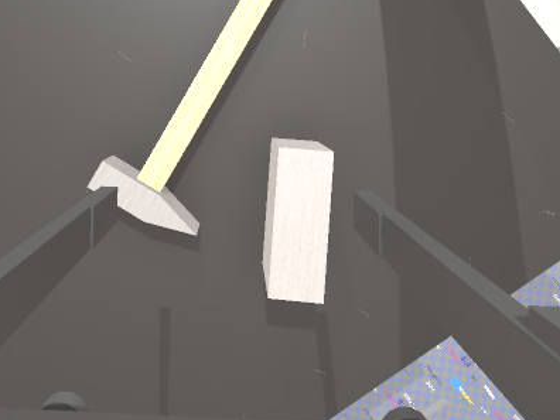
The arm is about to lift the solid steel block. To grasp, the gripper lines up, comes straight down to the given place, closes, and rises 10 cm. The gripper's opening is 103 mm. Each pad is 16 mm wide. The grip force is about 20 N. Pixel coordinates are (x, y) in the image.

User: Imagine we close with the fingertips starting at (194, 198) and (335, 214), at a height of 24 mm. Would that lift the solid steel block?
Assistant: Yes
